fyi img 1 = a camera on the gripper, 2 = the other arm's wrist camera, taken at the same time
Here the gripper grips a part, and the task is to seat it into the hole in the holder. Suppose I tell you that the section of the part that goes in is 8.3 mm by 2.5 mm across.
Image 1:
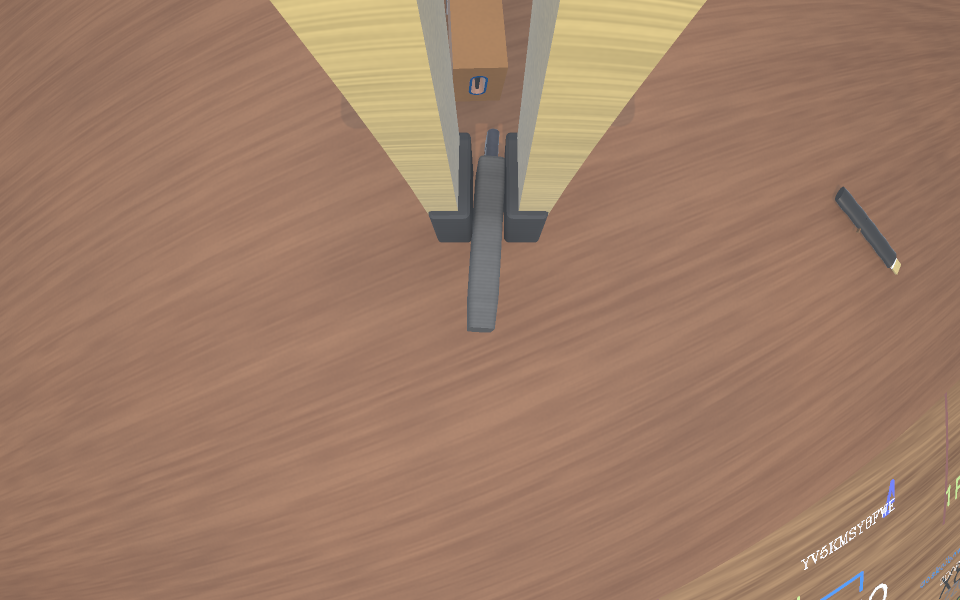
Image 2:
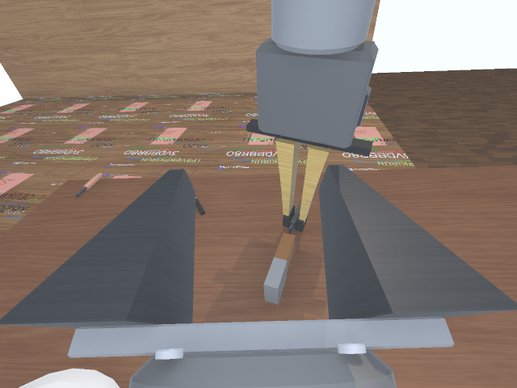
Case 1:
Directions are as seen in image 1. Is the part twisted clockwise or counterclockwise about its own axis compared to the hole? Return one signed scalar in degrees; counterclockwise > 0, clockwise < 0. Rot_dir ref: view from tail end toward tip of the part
-1
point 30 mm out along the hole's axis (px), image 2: (296, 219)
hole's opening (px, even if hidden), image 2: (289, 240)
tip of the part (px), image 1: (492, 137)
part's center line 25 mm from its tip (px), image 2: (298, 213)
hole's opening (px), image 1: (478, 85)
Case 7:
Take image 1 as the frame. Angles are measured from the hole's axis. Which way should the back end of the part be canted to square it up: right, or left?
It should be canted right.
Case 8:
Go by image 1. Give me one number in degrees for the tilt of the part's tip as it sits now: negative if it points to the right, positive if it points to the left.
-7°
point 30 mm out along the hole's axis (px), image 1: (487, 219)
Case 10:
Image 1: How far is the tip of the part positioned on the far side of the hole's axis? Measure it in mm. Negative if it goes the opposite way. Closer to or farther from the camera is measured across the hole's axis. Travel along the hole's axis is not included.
1
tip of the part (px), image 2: (289, 231)
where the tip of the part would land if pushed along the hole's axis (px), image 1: (488, 87)
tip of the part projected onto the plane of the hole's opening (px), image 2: (286, 240)
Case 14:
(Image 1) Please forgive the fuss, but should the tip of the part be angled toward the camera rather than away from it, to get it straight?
Yes
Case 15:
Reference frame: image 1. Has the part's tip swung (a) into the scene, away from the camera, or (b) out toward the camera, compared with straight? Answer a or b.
a
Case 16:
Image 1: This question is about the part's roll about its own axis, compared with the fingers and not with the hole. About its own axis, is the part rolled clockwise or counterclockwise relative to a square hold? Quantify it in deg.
clockwise, 5°
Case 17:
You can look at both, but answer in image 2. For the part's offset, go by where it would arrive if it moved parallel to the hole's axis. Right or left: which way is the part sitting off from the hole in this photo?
left
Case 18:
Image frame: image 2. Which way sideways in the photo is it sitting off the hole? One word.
left
